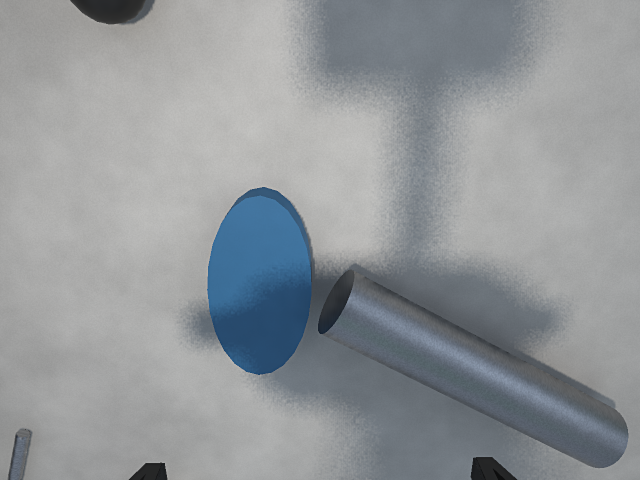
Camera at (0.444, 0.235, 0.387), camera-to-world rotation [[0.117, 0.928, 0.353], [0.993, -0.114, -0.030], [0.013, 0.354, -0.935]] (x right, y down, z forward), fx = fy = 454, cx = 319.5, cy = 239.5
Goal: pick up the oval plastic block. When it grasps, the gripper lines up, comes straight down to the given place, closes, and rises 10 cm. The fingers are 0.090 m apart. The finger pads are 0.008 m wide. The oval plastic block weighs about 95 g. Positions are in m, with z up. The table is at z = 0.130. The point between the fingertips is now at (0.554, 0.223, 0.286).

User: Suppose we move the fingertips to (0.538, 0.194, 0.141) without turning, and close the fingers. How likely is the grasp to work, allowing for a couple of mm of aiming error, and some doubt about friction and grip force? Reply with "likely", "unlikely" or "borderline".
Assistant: likely

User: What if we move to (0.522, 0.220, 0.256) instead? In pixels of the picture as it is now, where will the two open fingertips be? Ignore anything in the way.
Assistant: (162, 324) and (432, 320)

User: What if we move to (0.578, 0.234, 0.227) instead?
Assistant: (244, 397) and (450, 393)

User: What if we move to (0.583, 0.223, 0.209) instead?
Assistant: (229, 382) and (419, 379)

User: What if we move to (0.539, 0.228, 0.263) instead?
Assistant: (189, 376) and (462, 372)
